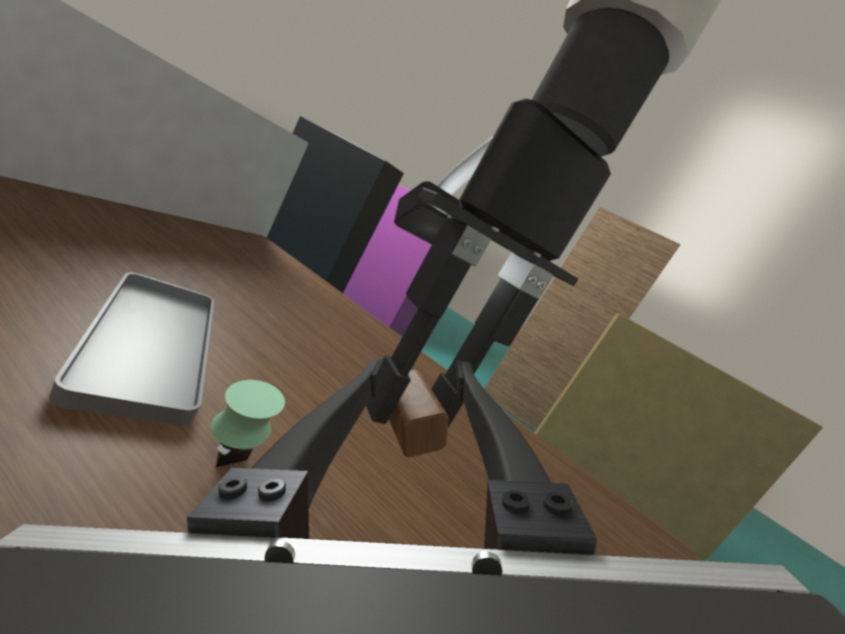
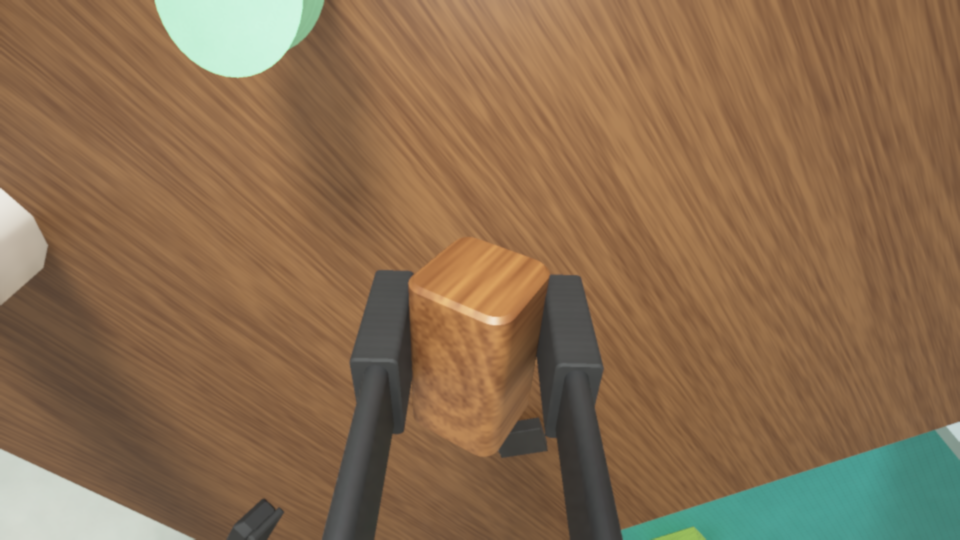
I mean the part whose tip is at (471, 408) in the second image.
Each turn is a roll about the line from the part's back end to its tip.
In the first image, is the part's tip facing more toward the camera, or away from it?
Toward
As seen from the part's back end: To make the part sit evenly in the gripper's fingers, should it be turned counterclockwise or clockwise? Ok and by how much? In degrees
Counterclockwise, 30°
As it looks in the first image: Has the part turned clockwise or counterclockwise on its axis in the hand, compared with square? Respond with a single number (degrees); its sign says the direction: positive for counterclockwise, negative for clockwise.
30
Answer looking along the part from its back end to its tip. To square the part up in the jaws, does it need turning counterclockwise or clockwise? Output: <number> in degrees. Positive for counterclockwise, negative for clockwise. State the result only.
30
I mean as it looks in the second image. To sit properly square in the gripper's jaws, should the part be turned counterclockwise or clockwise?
Counterclockwise
